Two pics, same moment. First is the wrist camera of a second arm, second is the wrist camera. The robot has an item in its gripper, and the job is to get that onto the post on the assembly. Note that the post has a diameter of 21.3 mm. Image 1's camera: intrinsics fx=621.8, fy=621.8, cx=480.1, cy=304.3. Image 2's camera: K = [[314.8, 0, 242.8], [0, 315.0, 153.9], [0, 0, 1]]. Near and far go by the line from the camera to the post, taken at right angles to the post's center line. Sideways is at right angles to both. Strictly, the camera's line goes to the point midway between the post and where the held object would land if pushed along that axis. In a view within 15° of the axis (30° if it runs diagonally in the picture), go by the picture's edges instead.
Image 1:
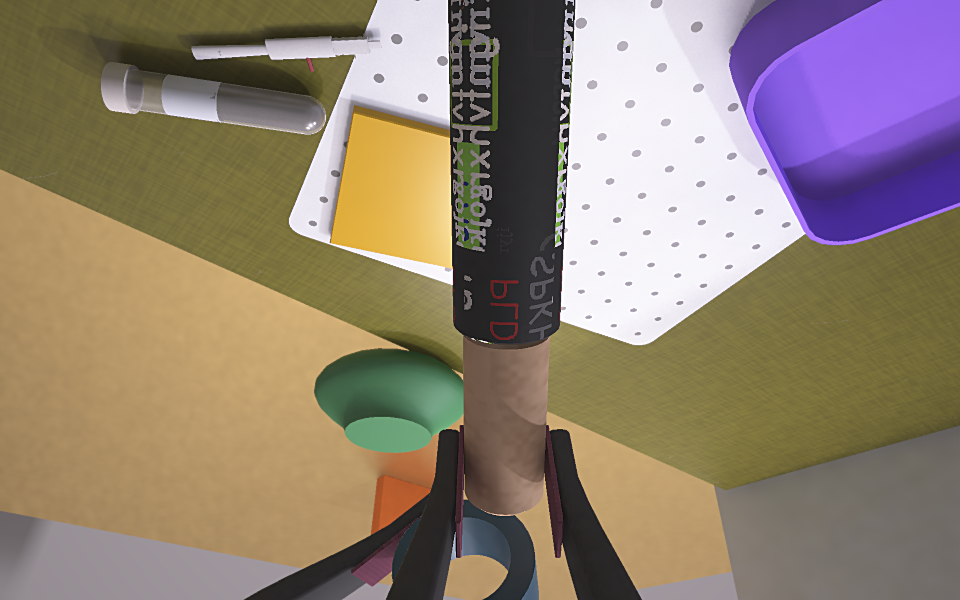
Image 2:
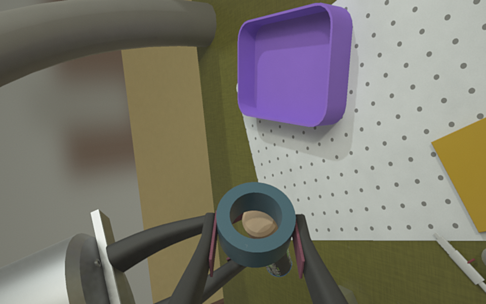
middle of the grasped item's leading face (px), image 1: [462, 558]
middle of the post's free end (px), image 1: [503, 494]
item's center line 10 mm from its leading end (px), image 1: [467, 579]
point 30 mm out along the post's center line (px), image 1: [502, 581]
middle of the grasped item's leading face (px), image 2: [254, 231]
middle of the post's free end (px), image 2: [259, 218]
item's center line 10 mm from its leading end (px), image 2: [255, 222]
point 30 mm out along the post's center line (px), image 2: [251, 200]
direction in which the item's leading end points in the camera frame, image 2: [-0.01, 0.66, 0.76]
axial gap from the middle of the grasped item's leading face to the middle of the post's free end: 16.3 mm
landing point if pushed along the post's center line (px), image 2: [258, 239]
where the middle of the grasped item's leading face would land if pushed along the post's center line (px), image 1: [462, 509]
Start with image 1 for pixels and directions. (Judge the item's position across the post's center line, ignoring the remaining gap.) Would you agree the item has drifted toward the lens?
Yes
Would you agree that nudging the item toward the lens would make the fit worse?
Yes
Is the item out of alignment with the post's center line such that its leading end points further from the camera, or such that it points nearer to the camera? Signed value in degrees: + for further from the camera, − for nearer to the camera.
-15
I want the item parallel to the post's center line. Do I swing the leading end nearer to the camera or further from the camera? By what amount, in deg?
15° further
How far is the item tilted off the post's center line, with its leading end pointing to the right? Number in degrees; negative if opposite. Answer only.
-6
